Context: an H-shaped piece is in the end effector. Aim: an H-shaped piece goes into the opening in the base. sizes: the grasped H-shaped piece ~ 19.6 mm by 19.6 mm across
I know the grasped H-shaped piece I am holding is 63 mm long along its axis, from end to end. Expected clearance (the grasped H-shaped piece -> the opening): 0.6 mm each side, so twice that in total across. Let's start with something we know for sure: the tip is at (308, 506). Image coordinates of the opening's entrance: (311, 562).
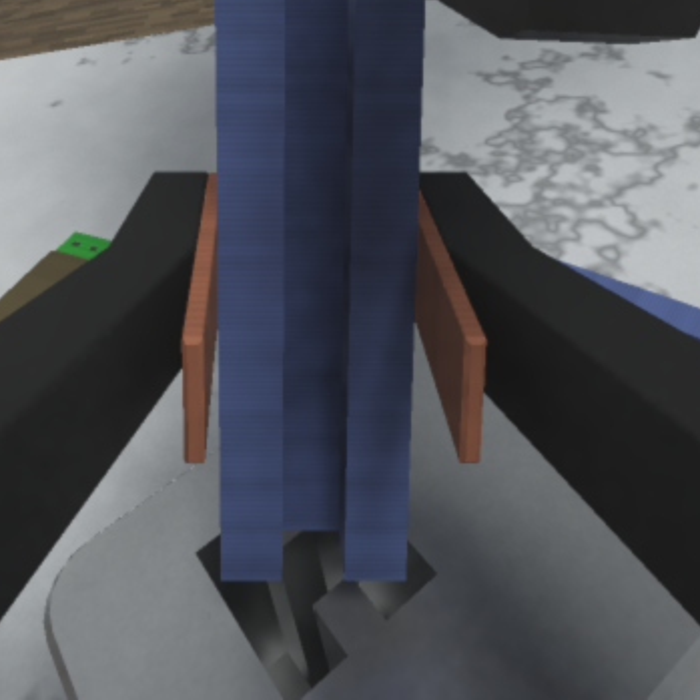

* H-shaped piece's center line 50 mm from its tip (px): (312, 97)
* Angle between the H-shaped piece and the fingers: 90.0°
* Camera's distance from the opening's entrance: 11.9 cm
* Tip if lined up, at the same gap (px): (301, 524)
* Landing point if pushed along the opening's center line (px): (317, 545)
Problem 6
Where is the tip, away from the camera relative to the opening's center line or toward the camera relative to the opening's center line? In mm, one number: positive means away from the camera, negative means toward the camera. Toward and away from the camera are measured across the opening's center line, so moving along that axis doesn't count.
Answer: 1.7
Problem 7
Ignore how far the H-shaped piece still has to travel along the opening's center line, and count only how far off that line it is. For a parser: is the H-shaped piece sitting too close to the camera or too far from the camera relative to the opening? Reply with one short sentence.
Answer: It is too far from the camera.
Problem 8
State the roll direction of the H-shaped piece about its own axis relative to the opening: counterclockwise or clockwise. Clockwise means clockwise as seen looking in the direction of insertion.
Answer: Clockwise
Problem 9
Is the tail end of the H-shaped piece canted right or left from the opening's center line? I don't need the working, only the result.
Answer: Right
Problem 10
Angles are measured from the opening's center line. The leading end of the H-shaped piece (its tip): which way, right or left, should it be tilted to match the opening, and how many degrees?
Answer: Right, 13.0°
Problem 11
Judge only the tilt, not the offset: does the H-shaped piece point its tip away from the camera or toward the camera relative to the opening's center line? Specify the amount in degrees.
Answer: Toward, 8.8°
